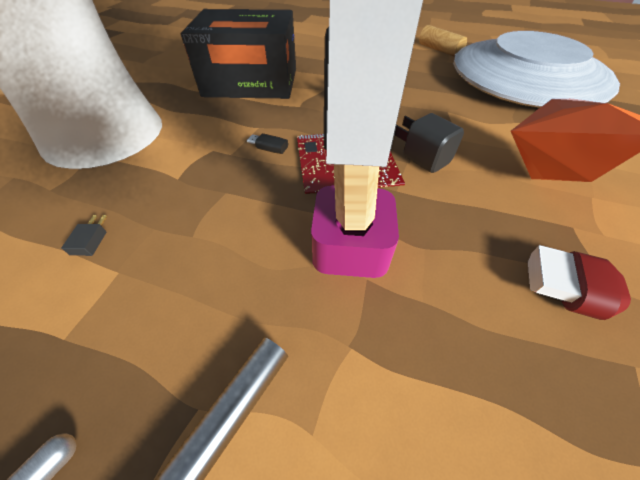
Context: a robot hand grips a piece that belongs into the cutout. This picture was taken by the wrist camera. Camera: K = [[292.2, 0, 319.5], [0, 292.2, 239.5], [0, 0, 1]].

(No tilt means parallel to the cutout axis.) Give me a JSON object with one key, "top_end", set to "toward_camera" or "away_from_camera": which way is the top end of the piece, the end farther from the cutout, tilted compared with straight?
{"top_end": "away_from_camera"}
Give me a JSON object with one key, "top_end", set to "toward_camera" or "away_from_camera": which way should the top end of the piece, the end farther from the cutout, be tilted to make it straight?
{"top_end": "toward_camera"}
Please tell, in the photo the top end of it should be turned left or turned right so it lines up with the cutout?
right
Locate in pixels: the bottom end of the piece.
[355, 218]
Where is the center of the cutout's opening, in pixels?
[354, 222]
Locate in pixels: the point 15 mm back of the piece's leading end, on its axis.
[355, 189]
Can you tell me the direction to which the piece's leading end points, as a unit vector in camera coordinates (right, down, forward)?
[0.07, 0.67, 0.74]
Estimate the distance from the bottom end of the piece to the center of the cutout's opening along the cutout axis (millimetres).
3
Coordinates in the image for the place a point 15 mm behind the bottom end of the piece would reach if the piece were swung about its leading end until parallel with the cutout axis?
[358, 191]
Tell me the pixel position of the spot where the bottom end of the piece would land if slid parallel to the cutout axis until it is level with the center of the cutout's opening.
[354, 222]
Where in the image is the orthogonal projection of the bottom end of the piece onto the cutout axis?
[354, 217]
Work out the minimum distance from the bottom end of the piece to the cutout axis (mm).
0
